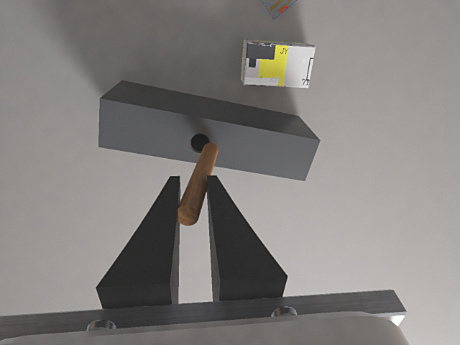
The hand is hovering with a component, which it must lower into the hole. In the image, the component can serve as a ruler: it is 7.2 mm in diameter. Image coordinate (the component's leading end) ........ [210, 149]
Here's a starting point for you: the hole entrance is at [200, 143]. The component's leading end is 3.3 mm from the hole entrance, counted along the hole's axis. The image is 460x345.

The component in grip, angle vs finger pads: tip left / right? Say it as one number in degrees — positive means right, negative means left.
10
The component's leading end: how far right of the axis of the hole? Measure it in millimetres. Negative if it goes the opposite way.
5.0
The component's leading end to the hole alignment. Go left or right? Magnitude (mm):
Left, 5.0 mm
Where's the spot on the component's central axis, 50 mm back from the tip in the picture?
[191, 202]
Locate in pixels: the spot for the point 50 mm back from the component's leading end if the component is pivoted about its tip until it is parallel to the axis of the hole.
[212, 210]
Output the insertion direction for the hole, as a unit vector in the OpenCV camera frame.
[-0.07, -0.47, 0.88]
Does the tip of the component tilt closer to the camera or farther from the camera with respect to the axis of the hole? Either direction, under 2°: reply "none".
Farther
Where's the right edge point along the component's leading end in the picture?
[218, 150]
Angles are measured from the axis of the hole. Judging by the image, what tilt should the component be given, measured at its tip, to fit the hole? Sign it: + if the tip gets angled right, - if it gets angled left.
-8°
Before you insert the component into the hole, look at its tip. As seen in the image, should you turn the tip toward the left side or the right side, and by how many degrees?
The left side, 8 degrees
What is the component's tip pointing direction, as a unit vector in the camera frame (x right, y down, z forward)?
[0.06, -0.41, 0.91]
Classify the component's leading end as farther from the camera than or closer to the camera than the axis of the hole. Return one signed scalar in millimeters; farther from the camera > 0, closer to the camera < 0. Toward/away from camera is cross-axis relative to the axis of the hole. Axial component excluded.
2.1
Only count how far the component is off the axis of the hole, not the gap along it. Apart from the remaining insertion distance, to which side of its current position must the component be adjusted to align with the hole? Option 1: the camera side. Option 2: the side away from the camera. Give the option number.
1
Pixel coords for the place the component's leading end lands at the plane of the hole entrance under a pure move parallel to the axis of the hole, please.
[210, 147]
